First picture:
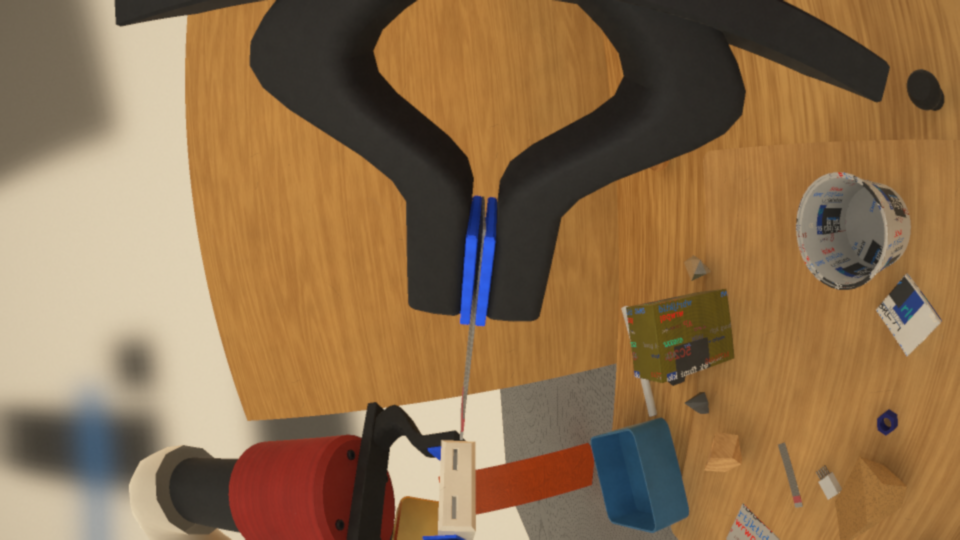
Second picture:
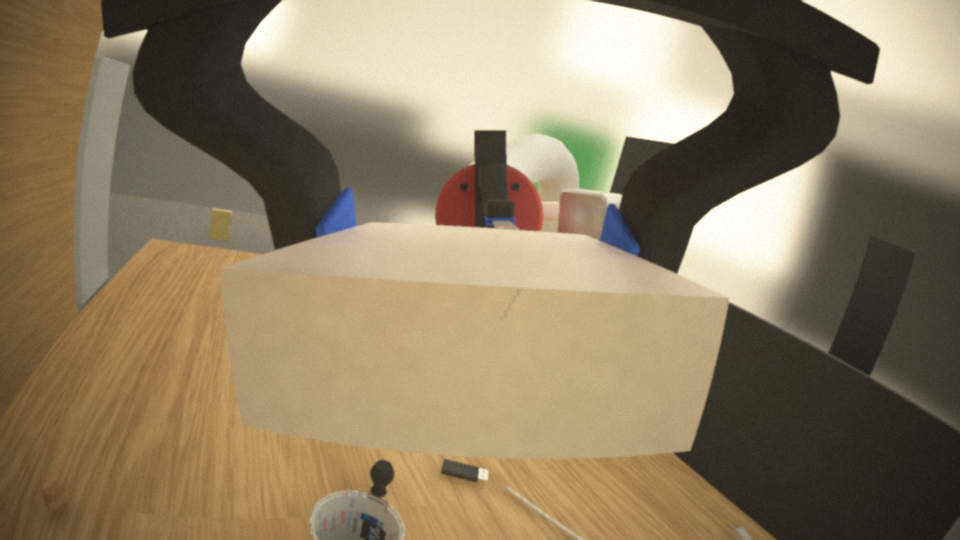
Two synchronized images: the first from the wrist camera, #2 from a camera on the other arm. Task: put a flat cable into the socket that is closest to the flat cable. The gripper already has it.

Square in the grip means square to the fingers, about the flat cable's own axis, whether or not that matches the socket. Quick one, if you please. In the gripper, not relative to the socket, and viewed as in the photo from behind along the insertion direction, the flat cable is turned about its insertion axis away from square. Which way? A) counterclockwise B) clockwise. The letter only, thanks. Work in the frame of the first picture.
A
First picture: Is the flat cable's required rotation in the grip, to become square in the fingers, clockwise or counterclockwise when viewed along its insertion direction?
Clockwise
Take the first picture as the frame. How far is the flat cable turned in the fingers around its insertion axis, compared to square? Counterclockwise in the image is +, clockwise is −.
4°
